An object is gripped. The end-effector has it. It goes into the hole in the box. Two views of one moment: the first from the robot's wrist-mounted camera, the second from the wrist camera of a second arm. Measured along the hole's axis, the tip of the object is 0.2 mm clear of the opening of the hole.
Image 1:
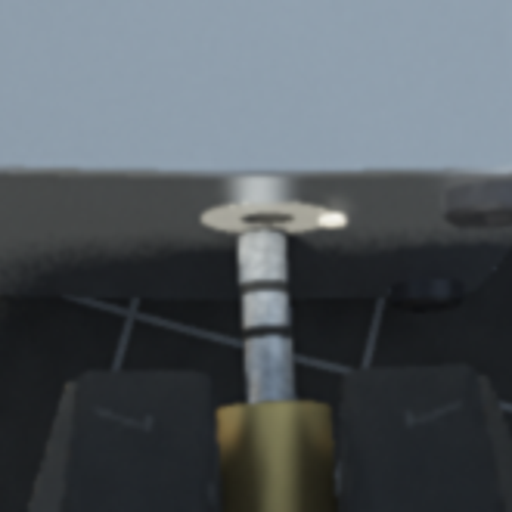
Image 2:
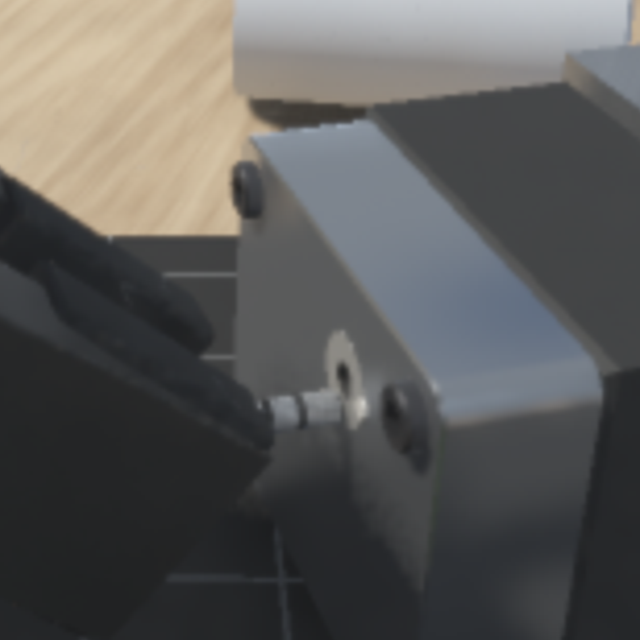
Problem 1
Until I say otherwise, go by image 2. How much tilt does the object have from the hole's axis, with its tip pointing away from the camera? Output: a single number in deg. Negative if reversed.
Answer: 3
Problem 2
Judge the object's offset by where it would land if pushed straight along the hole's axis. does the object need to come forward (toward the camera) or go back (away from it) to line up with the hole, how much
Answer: forward, 2 mm
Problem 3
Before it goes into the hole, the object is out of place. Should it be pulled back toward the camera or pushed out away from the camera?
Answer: Pulled back
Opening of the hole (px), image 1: (267,218)
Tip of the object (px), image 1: (261,231)
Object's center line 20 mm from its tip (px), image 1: (278,490)
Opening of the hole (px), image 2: (344,380)
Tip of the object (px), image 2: (339,405)
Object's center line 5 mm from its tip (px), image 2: (293,412)
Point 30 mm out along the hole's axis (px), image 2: (50,428)
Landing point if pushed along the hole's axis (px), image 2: (341,405)
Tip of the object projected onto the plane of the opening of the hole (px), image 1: (261,228)
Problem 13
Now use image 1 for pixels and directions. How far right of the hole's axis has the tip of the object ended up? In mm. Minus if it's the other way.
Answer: -1
